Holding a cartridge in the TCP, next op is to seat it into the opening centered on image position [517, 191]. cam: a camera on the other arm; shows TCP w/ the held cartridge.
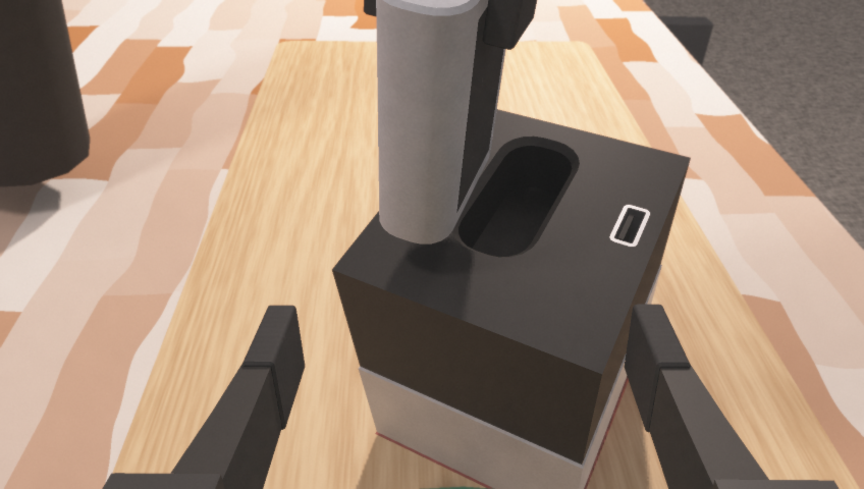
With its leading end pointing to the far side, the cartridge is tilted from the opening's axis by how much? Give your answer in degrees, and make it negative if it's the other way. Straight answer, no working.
0.6
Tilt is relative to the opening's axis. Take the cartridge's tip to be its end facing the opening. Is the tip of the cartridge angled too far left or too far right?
Too far left
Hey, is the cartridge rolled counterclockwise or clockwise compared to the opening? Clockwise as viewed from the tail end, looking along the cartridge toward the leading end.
Counterclockwise
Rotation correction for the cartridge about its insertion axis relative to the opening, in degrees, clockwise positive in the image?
+7.2
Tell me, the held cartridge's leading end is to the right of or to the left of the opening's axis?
Left
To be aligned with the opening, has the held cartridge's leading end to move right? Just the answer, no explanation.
Yes
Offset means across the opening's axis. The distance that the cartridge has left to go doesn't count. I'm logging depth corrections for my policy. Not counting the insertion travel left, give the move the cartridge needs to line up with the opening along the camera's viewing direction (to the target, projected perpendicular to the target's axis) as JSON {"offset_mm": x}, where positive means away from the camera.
{"offset_mm": 8.2}
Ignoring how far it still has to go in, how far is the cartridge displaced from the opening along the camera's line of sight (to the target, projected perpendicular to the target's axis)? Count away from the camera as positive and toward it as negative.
-8.2 mm
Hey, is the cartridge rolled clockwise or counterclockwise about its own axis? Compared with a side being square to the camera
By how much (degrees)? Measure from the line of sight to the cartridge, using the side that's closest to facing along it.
Clockwise, 17.5°
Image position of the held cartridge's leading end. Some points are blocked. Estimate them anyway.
[437, 184]
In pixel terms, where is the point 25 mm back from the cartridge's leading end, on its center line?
[443, 105]
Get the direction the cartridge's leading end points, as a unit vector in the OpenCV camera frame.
[-0.05, 0.66, 0.75]
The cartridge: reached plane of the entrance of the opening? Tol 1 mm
No
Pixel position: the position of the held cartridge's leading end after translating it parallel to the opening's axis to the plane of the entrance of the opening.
[440, 215]
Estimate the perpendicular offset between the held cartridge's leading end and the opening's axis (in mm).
22.8 mm
